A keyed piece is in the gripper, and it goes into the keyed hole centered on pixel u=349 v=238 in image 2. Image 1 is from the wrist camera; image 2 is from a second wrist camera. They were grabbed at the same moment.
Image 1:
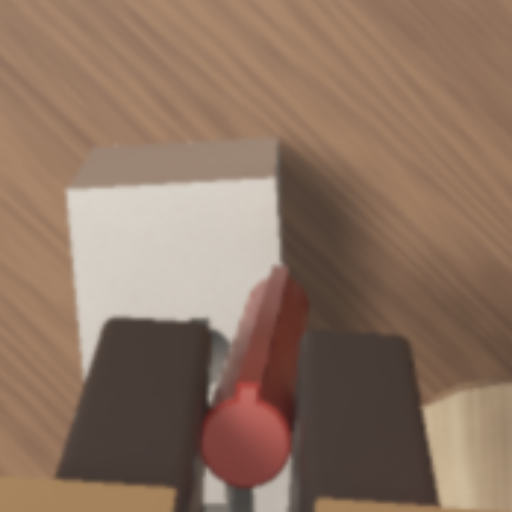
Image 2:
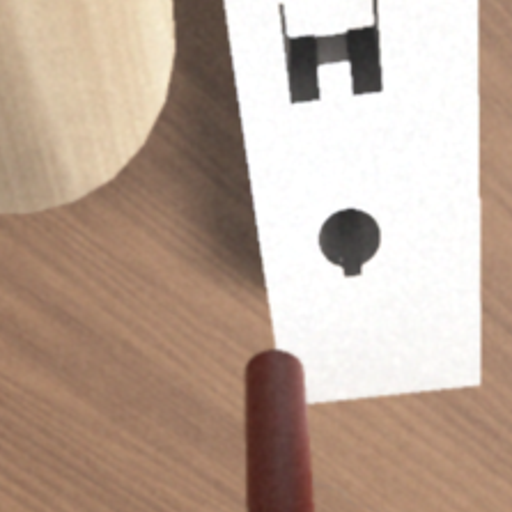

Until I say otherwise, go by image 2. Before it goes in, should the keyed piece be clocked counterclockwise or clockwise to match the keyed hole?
counterclockwise
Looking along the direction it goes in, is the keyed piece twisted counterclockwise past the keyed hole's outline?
No.
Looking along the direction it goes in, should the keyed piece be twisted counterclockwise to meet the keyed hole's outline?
Yes.
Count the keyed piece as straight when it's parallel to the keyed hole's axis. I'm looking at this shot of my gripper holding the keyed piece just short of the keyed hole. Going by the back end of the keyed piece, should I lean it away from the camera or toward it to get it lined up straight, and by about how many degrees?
Toward the camera, 7°
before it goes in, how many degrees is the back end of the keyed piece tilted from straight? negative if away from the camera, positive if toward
-7°
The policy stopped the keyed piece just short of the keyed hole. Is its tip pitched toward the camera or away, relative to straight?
Its tip is pitched toward the camera.
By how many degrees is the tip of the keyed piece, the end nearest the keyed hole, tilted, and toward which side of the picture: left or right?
2° to the left
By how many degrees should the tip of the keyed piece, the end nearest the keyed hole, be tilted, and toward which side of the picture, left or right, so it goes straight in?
2° to the right
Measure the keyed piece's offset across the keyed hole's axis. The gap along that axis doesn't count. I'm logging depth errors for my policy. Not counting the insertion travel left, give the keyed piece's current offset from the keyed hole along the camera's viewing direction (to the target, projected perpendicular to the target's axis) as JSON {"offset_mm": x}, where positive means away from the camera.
{"offset_mm": 11.4}
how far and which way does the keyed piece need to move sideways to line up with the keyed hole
10.3 mm right
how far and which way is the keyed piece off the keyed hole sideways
10.3 mm left
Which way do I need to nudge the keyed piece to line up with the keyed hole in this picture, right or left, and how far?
Right, 10.3 mm
